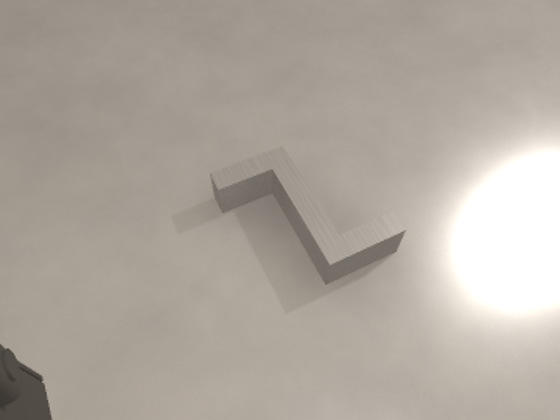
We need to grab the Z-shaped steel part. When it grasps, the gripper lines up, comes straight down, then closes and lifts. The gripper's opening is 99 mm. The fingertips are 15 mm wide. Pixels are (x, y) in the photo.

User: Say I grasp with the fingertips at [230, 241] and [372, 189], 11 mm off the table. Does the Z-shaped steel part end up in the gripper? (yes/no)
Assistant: yes
